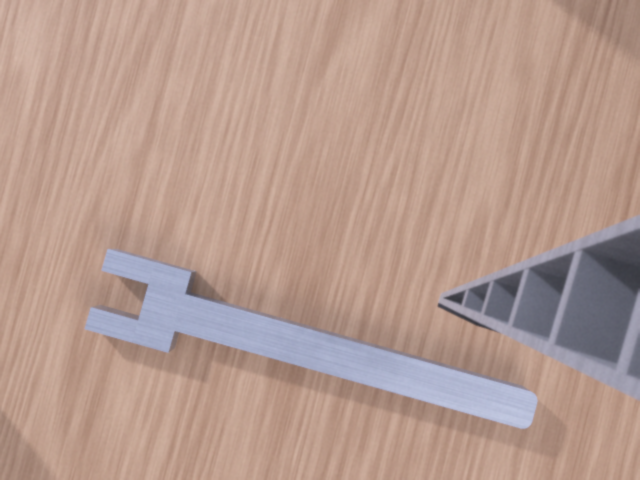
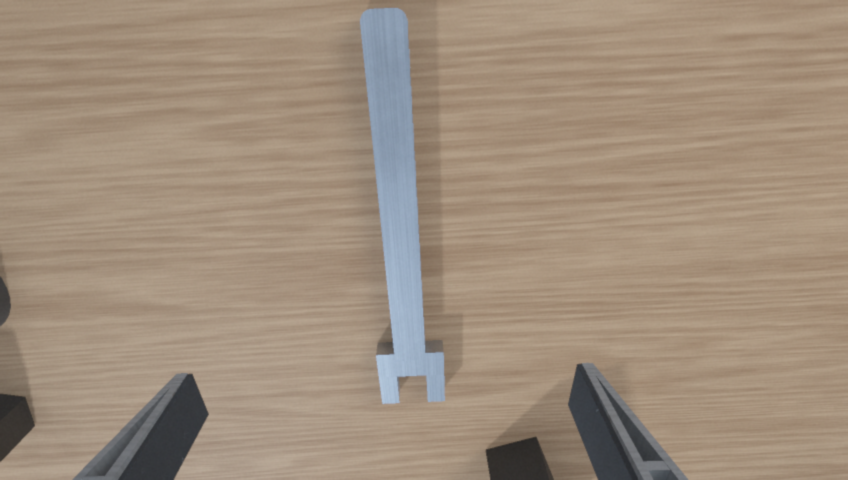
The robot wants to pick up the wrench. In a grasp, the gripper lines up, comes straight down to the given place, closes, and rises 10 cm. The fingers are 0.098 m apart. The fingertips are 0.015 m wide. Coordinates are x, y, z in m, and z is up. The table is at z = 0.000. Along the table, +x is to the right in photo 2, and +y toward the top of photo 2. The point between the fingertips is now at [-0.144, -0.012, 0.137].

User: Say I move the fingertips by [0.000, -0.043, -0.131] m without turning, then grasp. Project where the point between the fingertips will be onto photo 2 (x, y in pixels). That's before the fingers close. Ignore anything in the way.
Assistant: [404, 266]

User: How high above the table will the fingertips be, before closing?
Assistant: 0.006 m

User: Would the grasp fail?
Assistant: No

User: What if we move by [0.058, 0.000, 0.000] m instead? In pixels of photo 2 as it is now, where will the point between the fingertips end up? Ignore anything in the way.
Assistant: [605, 386]

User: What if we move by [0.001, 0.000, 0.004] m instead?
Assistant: [389, 401]
